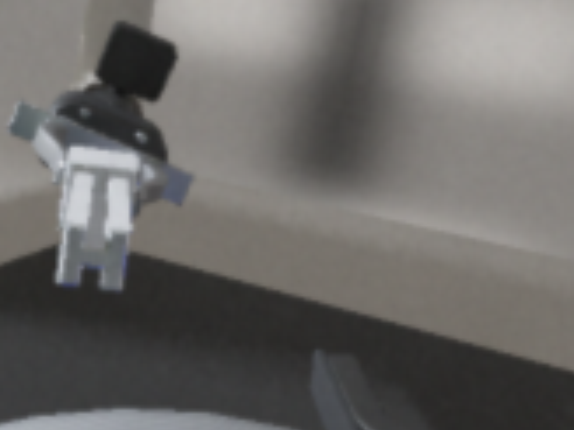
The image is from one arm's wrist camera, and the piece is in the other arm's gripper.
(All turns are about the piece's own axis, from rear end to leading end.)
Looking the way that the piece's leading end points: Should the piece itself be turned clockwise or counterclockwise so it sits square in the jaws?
counterclockwise
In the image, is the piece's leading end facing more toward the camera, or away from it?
toward
